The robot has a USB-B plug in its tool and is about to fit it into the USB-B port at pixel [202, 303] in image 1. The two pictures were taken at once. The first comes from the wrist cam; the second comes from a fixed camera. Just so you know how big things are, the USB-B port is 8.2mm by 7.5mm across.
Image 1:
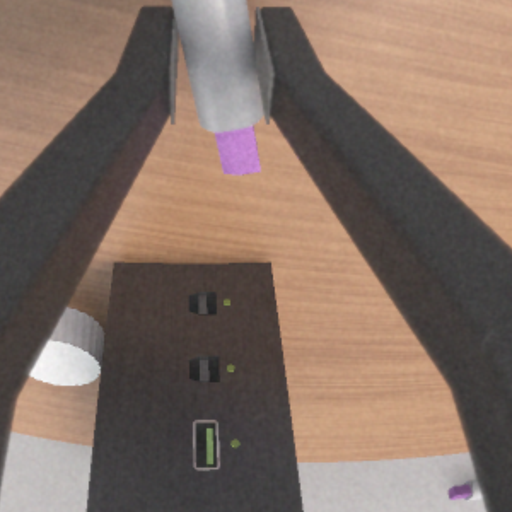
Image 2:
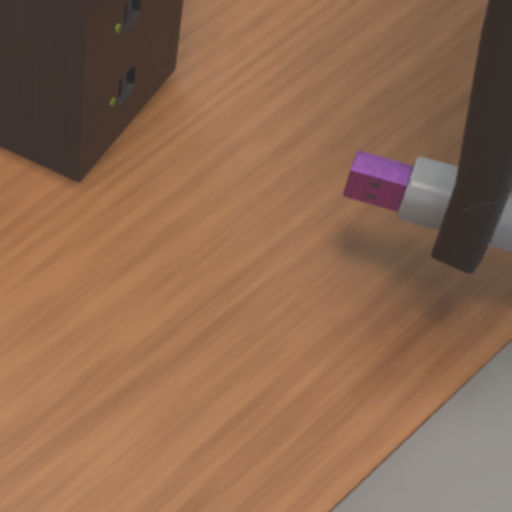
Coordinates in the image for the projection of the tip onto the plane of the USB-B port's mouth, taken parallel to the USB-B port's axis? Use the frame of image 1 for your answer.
(231, 331)

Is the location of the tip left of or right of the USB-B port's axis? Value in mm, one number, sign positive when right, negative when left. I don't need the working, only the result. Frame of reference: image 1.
8

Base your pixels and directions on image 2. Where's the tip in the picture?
(350, 171)

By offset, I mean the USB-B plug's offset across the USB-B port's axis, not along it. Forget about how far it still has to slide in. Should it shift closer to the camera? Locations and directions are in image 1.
No

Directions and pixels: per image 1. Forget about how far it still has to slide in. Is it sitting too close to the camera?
Yes

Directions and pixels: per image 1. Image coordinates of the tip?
(241, 163)

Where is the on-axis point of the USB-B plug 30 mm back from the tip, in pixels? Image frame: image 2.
(493, 211)

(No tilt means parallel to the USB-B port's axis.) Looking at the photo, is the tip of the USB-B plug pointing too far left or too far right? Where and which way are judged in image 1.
It's pointing too far right.

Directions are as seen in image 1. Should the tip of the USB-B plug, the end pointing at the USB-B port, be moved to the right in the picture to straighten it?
No

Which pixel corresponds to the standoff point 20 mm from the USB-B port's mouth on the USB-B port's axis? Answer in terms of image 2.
(202, 117)

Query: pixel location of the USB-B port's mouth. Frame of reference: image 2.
(126, 84)

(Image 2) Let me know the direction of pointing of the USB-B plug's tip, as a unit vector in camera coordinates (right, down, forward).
[-0.92, -0.32, 0.24]

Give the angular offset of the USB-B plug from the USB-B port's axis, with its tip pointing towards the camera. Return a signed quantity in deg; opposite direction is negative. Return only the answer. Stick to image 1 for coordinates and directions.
1

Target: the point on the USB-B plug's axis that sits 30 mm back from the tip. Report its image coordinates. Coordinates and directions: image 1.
(215, 29)

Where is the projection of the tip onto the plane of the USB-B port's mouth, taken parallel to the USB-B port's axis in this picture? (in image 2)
(112, 71)
